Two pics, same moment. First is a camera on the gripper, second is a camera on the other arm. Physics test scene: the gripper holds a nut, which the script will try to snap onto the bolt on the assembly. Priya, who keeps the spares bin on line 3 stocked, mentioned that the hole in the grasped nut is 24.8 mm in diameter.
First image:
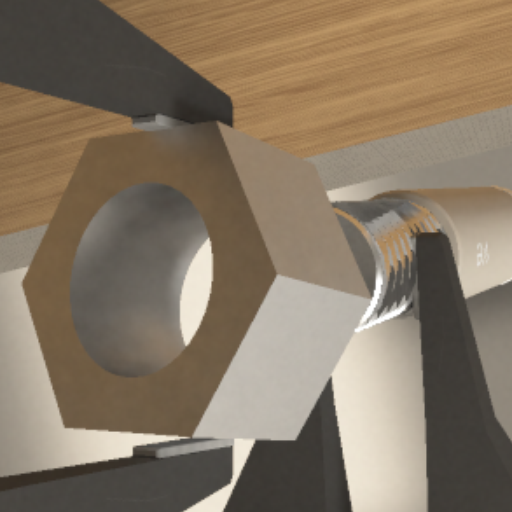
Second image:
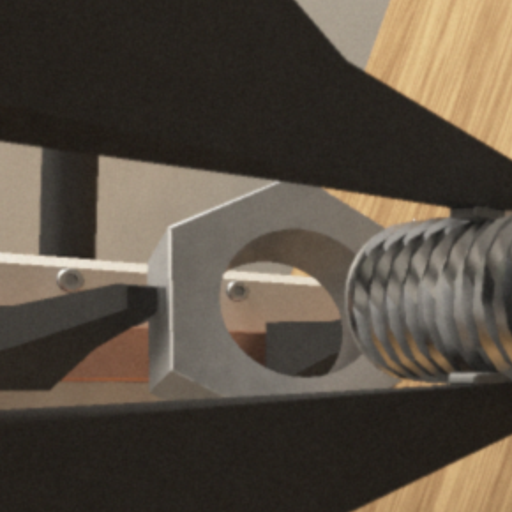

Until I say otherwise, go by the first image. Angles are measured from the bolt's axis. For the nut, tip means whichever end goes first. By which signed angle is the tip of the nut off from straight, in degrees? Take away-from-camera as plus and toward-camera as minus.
-8.3°

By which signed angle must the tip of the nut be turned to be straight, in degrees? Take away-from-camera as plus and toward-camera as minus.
+8.3°

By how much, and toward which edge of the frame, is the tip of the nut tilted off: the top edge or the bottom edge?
16.8° toward the bottom edge

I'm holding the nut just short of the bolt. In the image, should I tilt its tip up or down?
Up

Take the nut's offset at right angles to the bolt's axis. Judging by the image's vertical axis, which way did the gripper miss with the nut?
Down
